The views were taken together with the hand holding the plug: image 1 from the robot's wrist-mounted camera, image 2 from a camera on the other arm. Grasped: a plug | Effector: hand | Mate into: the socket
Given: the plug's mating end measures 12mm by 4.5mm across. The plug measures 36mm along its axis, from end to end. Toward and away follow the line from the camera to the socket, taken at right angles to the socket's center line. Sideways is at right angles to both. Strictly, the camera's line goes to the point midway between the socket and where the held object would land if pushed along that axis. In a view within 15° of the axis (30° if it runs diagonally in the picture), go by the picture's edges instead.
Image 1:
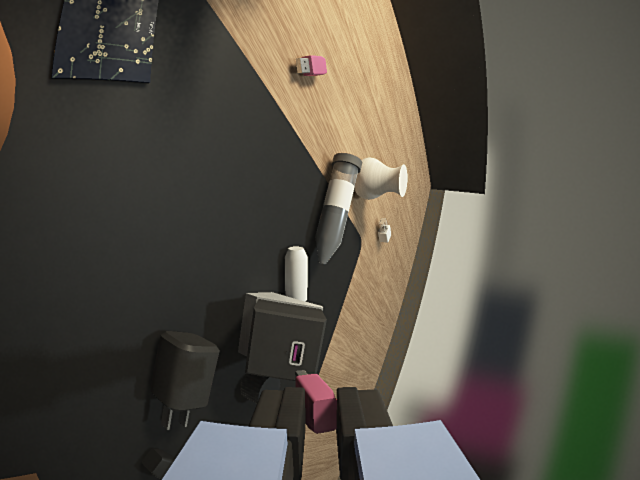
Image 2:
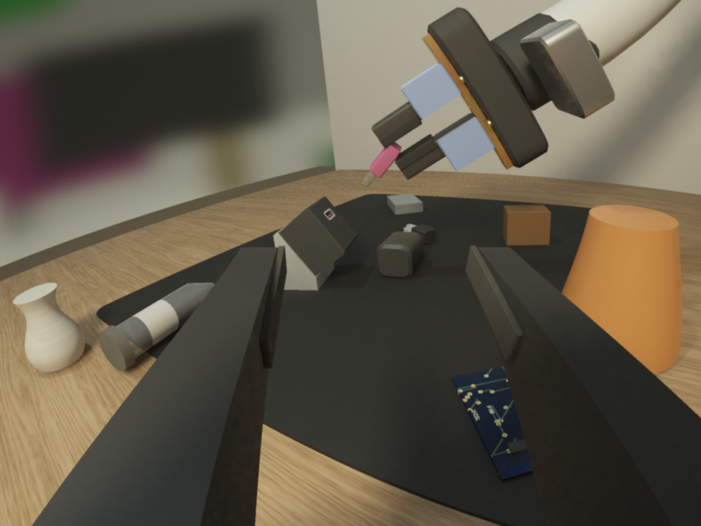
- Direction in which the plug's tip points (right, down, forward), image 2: [-0.56, 0.64, 0.53]
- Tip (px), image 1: [300, 382]
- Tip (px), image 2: [365, 183]
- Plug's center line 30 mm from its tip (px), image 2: [390, 152]

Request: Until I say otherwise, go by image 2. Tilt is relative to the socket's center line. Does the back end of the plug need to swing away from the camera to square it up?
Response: Yes

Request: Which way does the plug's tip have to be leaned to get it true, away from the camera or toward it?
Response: Toward
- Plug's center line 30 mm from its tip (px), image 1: [320, 409]
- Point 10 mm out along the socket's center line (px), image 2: [338, 206]

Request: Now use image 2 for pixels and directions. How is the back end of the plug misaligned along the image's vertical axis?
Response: Tilted up

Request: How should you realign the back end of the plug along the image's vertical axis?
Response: Tilt it down
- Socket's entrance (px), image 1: [296, 353]
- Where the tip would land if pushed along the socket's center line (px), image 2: [329, 213]

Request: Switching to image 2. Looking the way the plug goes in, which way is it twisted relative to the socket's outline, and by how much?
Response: Counterclockwise, 10.2°

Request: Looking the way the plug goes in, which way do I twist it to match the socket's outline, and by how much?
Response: Clockwise, 10.2°
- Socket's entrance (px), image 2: [329, 214]
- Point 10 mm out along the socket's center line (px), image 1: [297, 359]
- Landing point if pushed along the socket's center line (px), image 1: [297, 354]

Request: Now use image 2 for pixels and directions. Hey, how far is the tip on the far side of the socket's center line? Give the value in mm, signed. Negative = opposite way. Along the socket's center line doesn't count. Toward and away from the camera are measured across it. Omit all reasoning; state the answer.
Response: 0.6

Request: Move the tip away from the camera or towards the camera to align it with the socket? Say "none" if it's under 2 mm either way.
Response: none

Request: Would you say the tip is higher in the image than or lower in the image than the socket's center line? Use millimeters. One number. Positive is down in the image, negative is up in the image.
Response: -0.3
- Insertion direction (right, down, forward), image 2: [-0.73, 0.54, 0.43]
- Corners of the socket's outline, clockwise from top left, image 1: [294, 343], [302, 344], [299, 363], [290, 362]
